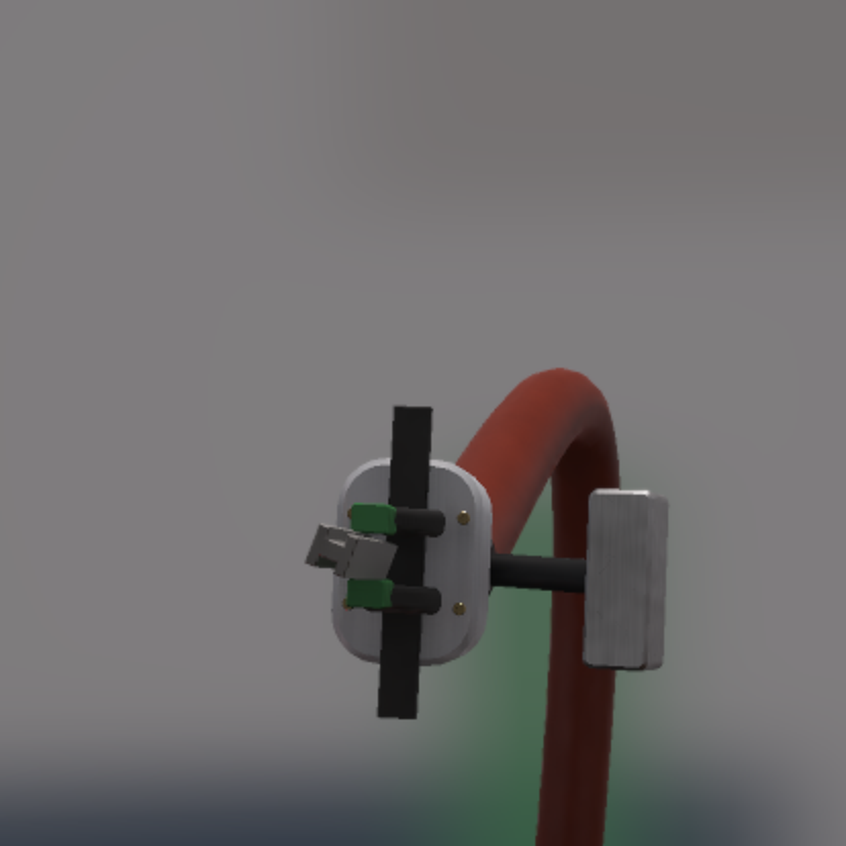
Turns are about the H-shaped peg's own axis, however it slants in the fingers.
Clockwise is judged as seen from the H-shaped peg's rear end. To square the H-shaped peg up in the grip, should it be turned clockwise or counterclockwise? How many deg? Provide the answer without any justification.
18° clockwise
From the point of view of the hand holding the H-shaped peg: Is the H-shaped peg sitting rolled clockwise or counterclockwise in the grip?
counterclockwise
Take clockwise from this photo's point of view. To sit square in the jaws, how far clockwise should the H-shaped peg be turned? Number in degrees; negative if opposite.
-18
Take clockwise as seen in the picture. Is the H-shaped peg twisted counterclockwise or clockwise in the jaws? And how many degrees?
18° clockwise
